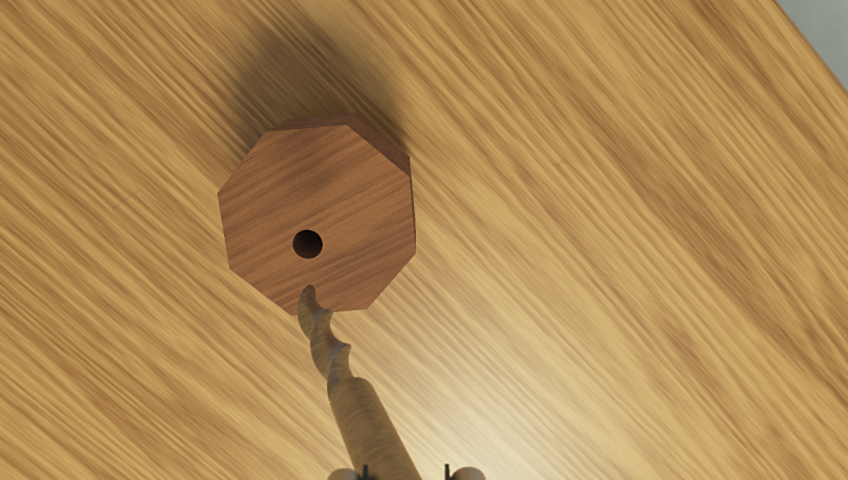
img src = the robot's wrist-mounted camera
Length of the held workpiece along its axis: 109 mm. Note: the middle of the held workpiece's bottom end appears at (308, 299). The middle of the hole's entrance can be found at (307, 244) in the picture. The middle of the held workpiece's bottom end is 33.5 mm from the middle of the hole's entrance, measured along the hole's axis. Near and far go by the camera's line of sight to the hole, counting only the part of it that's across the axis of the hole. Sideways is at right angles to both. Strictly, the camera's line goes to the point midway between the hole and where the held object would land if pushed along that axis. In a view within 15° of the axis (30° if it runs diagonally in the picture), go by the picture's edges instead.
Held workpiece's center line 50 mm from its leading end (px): (342, 375)
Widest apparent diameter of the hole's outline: 31 px
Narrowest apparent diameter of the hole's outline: 29 px
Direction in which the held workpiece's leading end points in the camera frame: [-0.30, -0.23, 0.93]
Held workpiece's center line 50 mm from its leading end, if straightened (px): (273, 382)
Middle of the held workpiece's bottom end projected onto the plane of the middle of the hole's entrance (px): (323, 264)
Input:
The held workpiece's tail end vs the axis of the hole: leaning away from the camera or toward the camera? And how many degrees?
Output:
Toward, 7.9 degrees
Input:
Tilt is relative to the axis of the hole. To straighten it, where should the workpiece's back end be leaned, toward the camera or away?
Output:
It should be leaned away from the camera.
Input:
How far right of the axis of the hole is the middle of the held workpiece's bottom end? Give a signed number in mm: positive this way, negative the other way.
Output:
7.2
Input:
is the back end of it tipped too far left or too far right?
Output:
right
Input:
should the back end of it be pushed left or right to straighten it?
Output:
left
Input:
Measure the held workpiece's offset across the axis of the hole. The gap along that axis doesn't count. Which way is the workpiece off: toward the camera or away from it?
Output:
Away from the camera, 4.0 mm.
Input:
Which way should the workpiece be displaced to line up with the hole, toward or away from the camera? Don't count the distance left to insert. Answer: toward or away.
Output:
toward
